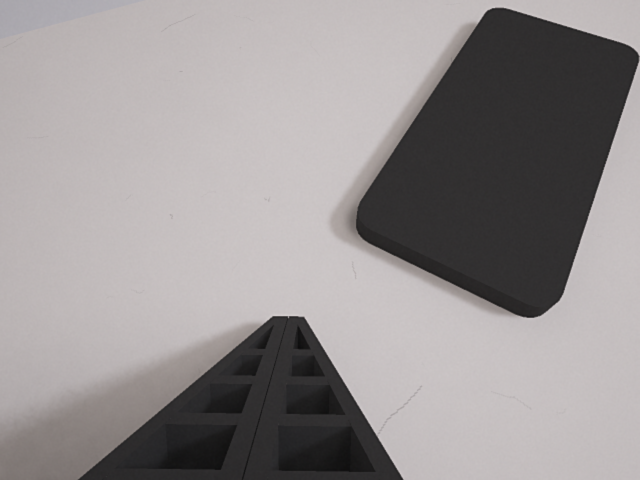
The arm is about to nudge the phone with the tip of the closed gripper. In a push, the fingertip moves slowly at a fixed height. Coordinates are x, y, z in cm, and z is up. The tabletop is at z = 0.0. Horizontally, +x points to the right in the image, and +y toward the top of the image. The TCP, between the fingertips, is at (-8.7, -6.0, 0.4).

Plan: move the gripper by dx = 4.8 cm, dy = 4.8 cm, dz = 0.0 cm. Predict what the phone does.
It slides along with almost no turn.

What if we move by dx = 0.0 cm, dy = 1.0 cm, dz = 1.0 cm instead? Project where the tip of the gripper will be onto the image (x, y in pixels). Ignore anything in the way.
(287, 287)
